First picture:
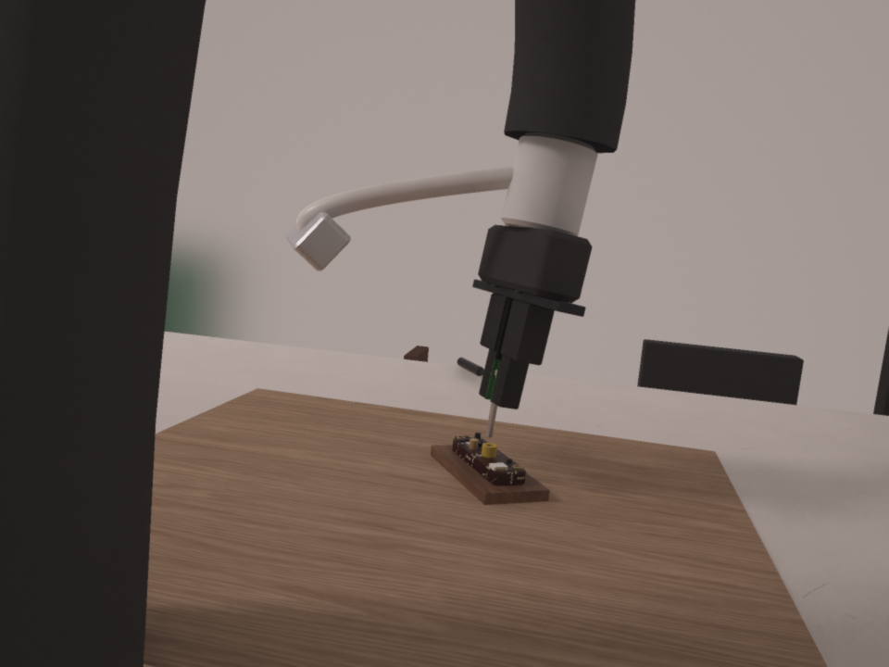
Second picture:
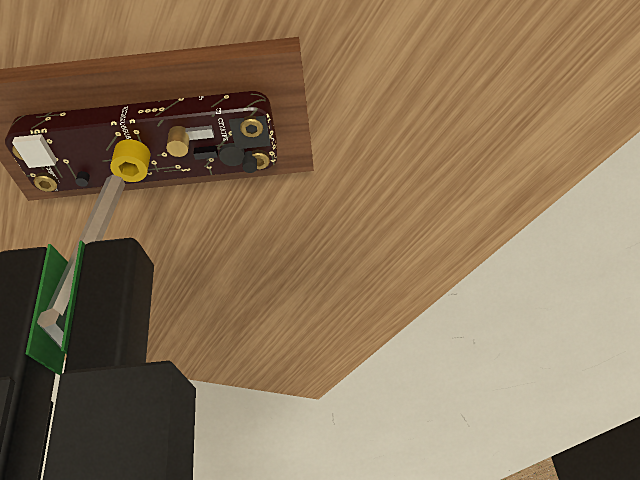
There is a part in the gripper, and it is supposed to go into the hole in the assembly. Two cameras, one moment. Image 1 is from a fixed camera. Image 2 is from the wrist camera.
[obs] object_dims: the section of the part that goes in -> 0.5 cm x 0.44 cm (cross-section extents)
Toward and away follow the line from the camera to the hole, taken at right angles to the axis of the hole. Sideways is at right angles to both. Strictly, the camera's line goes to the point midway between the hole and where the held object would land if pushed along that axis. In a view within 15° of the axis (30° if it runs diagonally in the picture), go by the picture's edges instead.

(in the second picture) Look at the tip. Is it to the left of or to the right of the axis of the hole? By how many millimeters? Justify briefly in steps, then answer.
Tip at x=116, y=180, hole at x=128, y=169
Gap along the axis ≈ 6.5 mm
Pushed straight in, it lands at x=120, y=164
Its miss has a component of 9.5 px to the left
Scale that way ≈ 3.79 px/mm
Offset = 9.5 / 3.79 = 2.5 mm
Answer: 2.5 mm left

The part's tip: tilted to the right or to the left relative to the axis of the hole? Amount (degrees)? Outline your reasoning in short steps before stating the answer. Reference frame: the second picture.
Tip at x=116, y=180
30 mm back along its center line: x=77, y=269
If it were straight, that would be at x=95, y=268
The difference has a component of 17.8 px to the left
At about 4.53 px/mm, that's 17.8 / 4.53 = 3.9 mm
Its rear end leans asin(3.9 / 30) = 7° that way, so its tip points to the right
Answer: 7° right

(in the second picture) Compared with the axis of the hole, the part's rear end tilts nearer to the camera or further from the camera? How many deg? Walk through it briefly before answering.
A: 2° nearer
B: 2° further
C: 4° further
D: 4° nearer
If it were straight, the part would be seen about 46° from end-on
It's seen about 50° from end-on
Its rear end leans 50 - 46 = 4° further from the camera, so its tip points nearer to the camera
Answer: C

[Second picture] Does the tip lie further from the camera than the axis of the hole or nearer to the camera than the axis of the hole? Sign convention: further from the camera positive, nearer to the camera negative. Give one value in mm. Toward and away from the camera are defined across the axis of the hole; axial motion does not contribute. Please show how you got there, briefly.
The second picture: tip at x=116, y=180, hole at x=128, y=169
The first picture: tip at x=488, y=436, hole at x=489, y=445
Let g be the gap along the axis, d the offset away from the second picture's camera, and s the offset to the right in the second picture
s ≈ -2.5 mm
In the second picture it looks 3.7 mm out along the axis: 0.7 g + 0.71 d + 0.01 s = 3.7
In the first picture it looks -1.2 mm across the axis (right is positive): 1.0 d + 0.04 s = -1.2
Solving: g = 6.4 mm, d = -1.1 mm
Answer: -1.1
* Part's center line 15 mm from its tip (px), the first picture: x=492, y=415
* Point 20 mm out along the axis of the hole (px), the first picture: x=492, y=416
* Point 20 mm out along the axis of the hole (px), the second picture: x=117, y=221
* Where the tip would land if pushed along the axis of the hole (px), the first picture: x=487, y=446

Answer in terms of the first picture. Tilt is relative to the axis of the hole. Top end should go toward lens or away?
away

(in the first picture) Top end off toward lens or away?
toward
